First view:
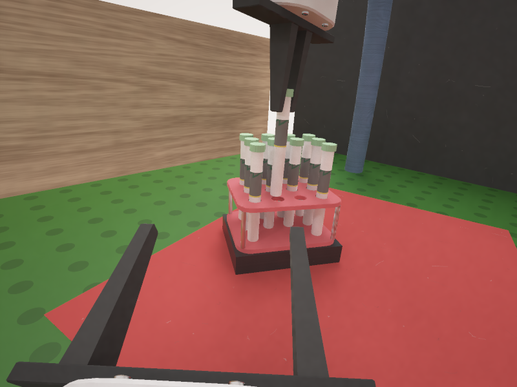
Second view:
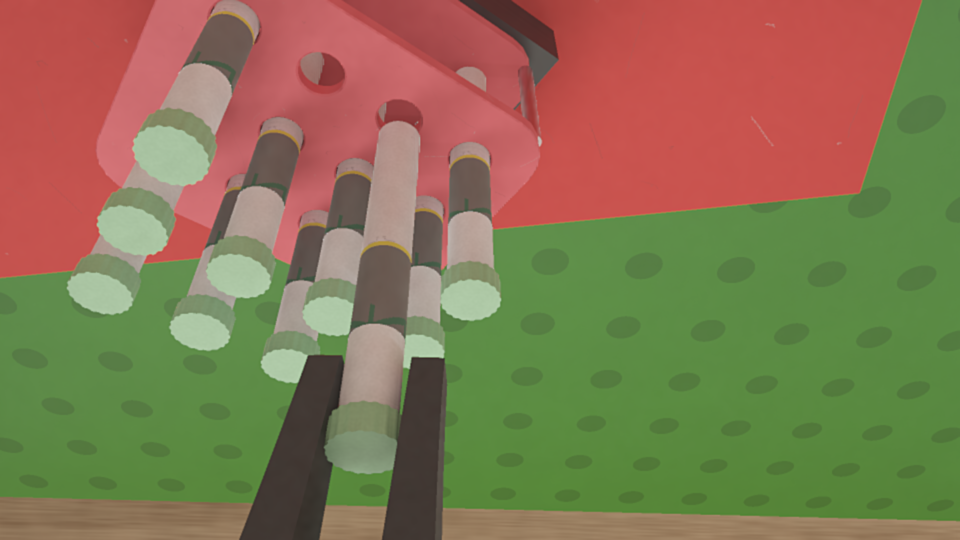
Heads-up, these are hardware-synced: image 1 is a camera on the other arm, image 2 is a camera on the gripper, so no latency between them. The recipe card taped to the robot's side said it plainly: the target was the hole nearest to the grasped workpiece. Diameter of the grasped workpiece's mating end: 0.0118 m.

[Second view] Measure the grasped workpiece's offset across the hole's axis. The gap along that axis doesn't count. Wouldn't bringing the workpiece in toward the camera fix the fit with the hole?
Yes
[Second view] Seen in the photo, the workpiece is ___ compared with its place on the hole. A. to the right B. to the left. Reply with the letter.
A
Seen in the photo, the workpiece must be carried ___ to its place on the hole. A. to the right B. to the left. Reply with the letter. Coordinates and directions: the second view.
B
